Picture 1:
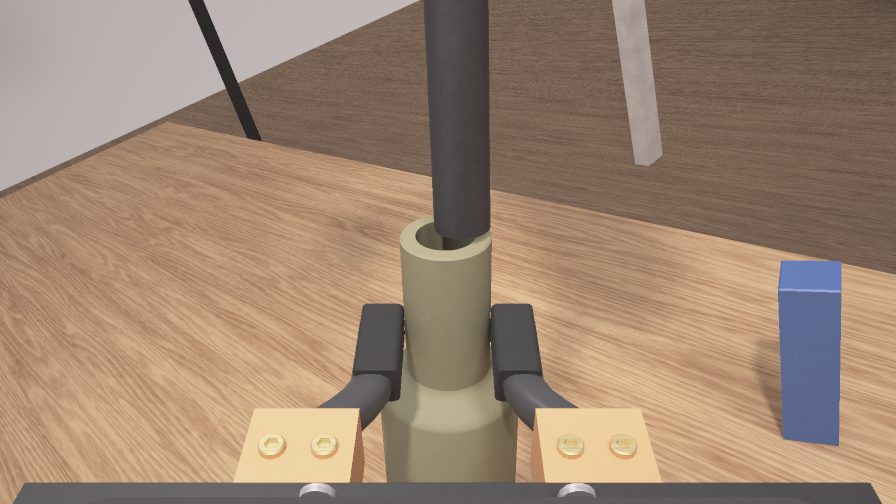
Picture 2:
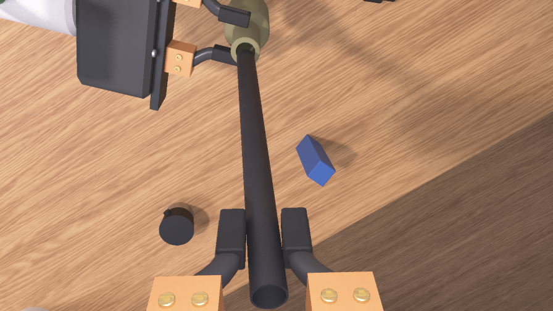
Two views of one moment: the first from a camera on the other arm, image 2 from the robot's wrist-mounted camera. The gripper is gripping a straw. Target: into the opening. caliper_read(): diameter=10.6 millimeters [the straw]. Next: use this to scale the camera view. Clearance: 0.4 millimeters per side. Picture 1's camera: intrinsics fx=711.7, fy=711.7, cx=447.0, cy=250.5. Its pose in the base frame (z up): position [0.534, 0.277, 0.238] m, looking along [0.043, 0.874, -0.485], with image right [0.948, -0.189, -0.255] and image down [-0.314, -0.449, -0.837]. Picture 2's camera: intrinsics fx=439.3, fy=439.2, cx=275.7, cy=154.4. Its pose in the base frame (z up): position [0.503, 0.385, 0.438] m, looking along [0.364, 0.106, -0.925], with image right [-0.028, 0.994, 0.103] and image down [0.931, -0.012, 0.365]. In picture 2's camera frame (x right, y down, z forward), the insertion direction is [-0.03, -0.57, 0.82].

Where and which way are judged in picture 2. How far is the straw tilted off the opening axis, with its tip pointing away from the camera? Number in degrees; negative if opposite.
1
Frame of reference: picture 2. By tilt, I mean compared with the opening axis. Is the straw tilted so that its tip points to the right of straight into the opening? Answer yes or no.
no
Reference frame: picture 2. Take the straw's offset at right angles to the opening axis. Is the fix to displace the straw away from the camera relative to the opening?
No
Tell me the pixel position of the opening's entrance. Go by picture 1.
[445, 235]
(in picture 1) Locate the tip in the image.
[462, 226]
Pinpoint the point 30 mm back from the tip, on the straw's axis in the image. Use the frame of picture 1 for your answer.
[457, 66]
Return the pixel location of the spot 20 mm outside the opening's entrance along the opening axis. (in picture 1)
[443, 135]
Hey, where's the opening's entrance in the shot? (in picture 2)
[245, 51]
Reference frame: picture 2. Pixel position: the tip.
[245, 57]
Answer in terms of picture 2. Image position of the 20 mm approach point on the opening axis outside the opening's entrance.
[244, 65]
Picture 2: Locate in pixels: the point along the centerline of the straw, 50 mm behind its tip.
[249, 96]
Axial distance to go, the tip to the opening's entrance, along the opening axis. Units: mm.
1.3 mm
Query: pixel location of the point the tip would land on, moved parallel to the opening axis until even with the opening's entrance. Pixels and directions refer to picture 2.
[245, 57]
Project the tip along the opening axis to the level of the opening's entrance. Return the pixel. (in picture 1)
[462, 232]
